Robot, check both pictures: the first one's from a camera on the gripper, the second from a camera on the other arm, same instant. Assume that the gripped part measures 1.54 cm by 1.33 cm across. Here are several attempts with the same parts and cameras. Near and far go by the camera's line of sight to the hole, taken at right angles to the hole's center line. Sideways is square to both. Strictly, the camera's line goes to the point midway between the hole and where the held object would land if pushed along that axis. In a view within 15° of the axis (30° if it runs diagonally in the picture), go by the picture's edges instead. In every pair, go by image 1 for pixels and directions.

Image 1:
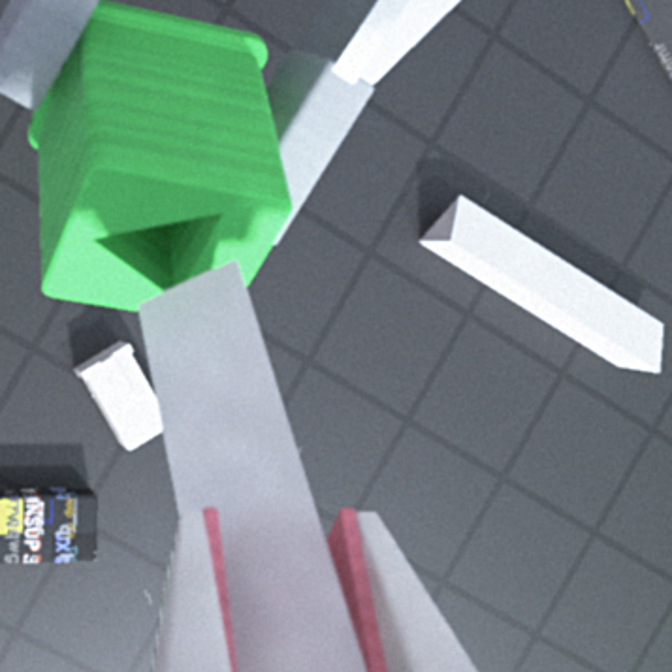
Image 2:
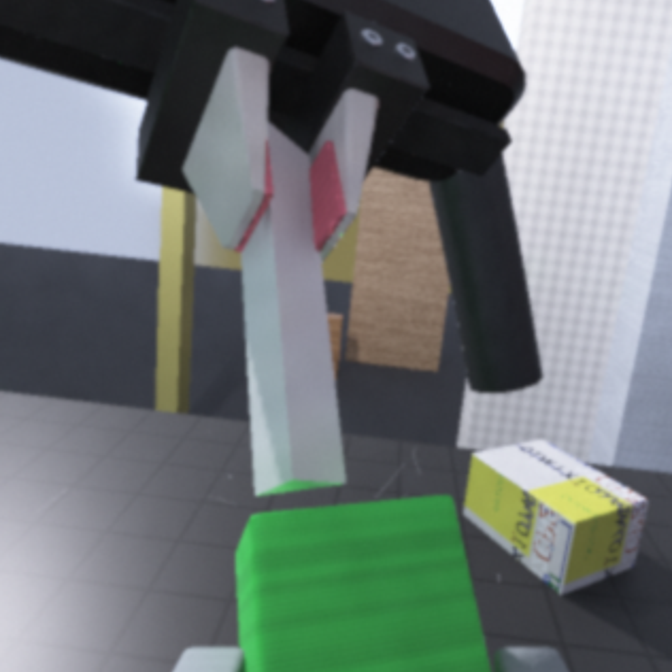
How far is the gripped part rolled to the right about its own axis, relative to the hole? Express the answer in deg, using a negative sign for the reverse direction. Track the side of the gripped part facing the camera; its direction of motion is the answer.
-15
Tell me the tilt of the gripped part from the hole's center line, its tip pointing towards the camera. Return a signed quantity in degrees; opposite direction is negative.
-7
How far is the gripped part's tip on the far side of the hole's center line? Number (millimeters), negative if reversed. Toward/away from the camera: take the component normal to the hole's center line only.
4
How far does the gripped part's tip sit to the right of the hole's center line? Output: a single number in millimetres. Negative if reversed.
4
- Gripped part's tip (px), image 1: (199, 301)
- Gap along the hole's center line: 7 mm

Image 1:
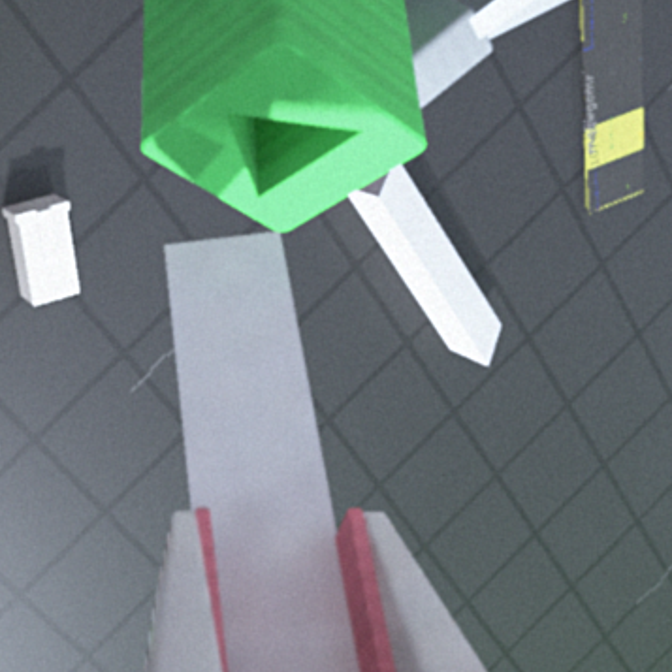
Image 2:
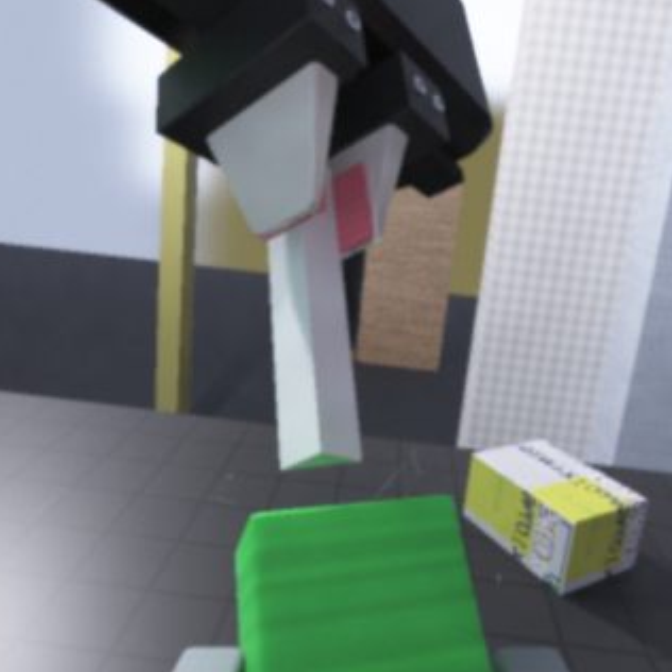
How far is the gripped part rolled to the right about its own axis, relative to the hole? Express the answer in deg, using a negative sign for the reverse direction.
-17
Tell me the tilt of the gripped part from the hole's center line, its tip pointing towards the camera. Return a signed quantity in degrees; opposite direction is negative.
-5
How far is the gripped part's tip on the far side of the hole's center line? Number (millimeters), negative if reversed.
6
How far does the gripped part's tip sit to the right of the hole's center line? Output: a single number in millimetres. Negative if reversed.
-9
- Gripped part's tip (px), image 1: (222, 259)
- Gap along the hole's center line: 14 mm

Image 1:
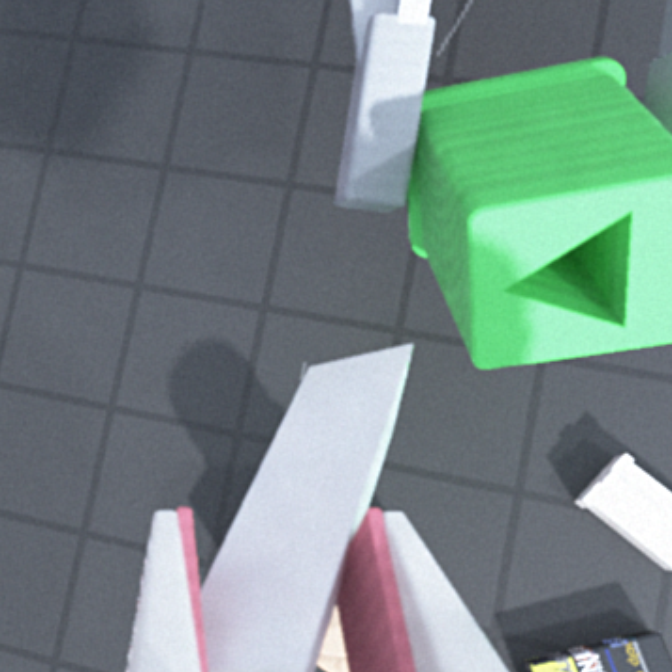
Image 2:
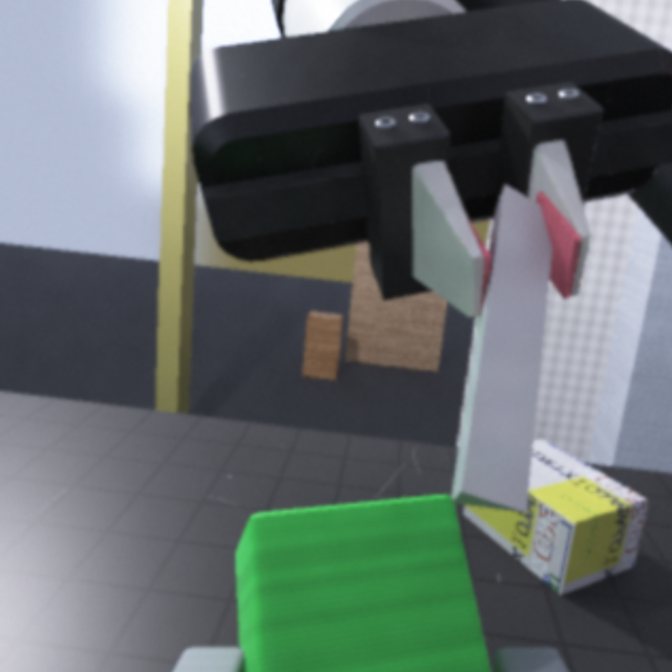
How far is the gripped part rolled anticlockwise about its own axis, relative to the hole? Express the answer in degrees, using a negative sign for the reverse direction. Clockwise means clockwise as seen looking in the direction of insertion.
-15
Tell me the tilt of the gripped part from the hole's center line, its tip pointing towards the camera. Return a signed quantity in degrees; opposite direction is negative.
-16
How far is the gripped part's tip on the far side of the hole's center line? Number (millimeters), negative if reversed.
1
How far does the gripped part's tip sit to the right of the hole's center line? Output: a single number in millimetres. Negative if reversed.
-31
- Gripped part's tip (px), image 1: (370, 382)
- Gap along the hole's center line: 3 mm

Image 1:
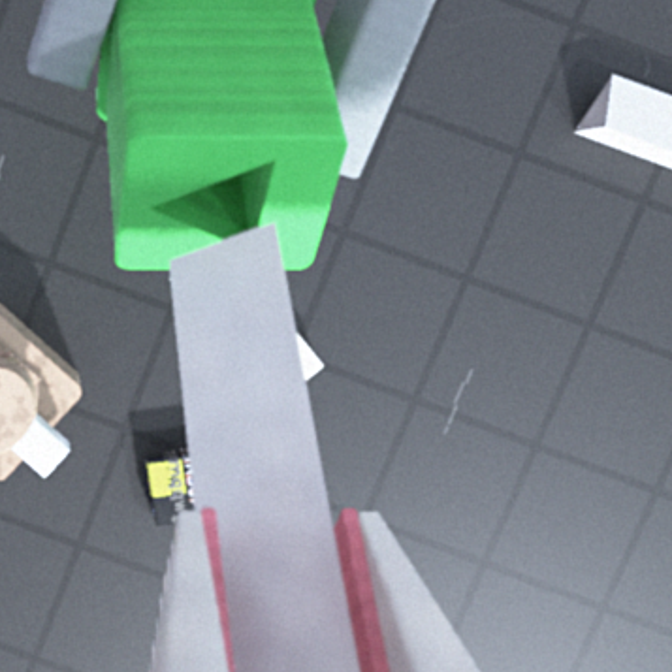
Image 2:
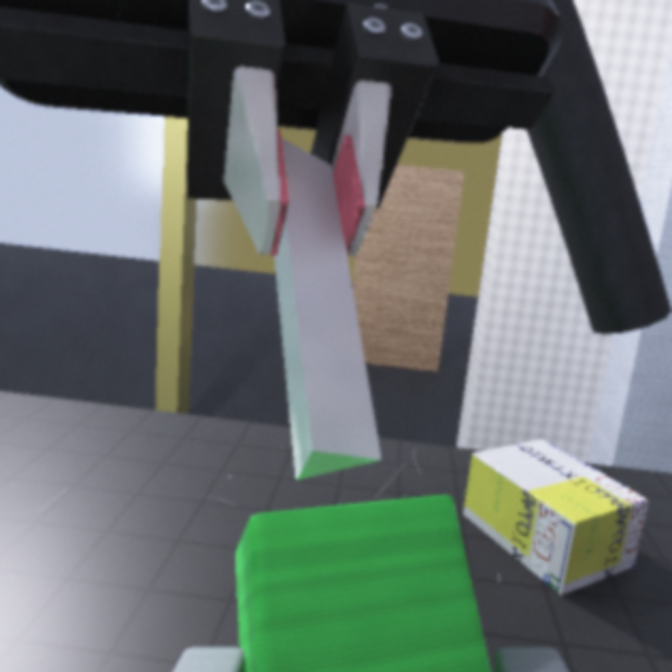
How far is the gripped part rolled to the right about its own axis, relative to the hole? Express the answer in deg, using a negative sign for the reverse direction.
0
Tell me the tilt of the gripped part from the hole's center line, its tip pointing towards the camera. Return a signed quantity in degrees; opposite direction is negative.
0
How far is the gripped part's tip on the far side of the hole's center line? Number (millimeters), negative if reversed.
0
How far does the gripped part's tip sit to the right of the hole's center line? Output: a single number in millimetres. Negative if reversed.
0
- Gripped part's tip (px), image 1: (233, 259)
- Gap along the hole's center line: 10 mm

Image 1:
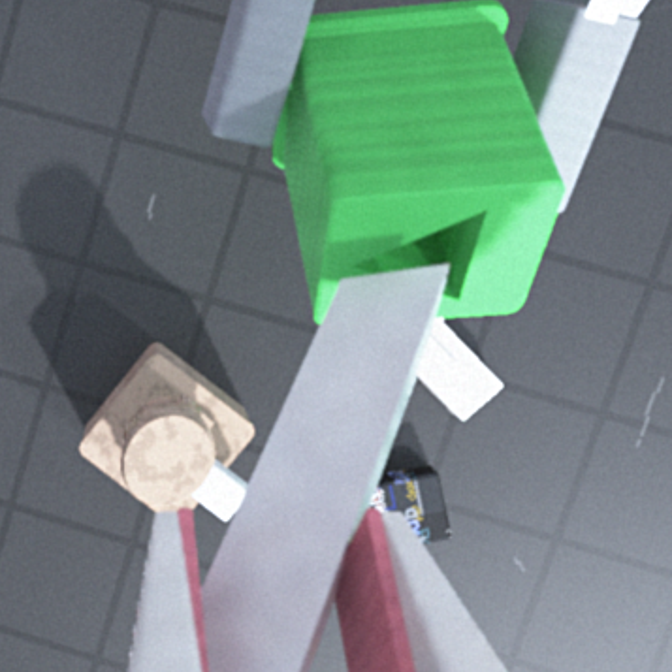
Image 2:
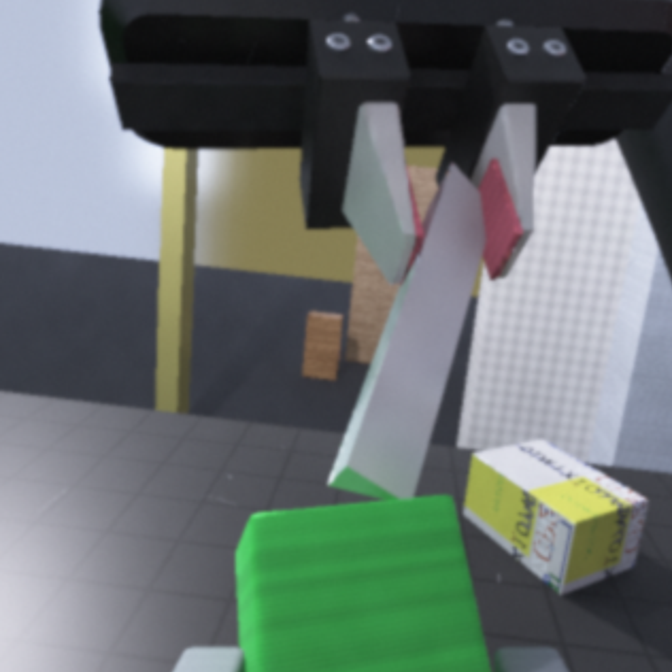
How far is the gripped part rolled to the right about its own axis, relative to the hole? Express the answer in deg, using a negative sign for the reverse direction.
0
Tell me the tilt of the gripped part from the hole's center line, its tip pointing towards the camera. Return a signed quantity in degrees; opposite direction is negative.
-14
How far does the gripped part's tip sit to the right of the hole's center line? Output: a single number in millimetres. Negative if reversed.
-5
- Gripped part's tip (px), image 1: (405, 296)
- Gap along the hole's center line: 6 mm

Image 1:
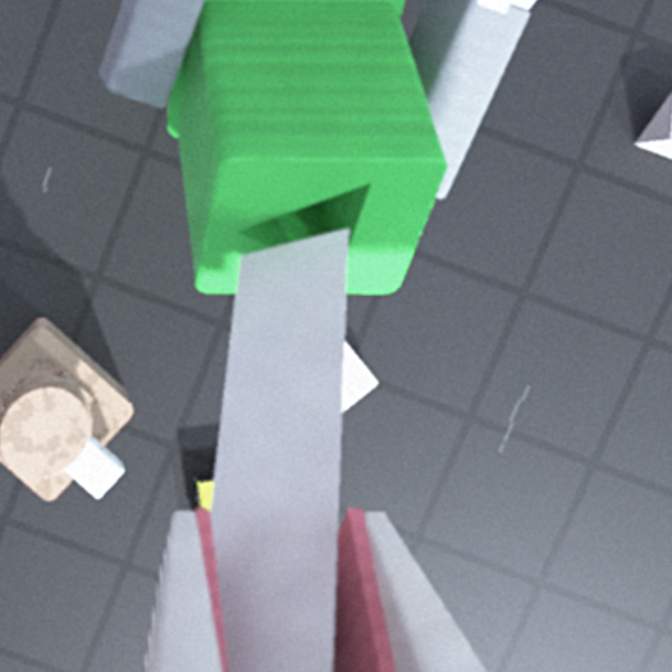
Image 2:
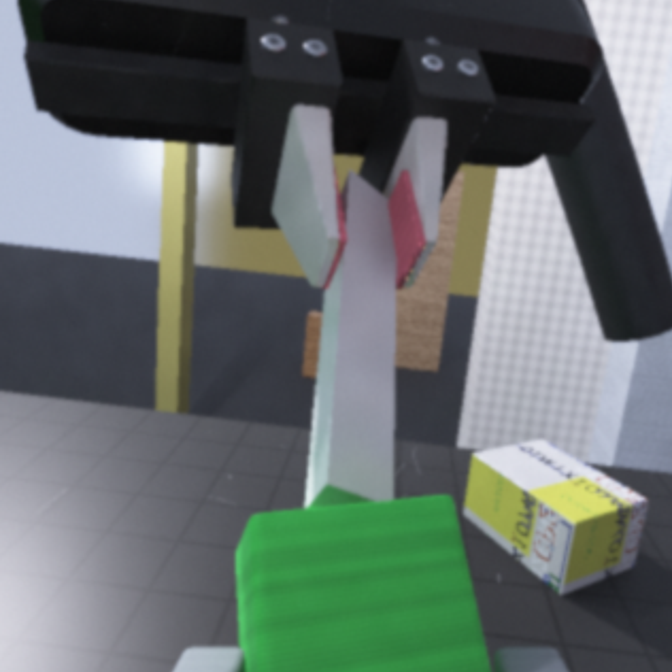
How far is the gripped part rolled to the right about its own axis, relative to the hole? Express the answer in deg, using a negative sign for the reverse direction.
-3
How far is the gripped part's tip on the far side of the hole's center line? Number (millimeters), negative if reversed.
1
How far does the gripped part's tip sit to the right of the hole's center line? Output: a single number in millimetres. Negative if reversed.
-2
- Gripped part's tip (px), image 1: (305, 263)
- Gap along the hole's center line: 4 mm
